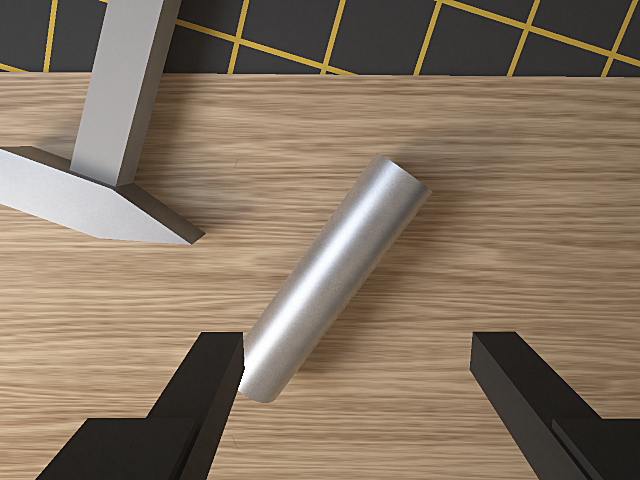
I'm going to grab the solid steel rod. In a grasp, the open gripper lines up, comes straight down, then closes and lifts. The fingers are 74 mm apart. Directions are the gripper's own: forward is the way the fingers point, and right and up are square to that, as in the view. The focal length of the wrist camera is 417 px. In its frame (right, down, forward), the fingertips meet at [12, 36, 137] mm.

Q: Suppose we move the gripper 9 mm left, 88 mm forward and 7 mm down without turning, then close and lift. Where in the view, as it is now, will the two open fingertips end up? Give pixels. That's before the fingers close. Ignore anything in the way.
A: [258, 281] and [396, 281]

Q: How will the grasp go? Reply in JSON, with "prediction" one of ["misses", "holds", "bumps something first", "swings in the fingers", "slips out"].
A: {"prediction": "slips out"}
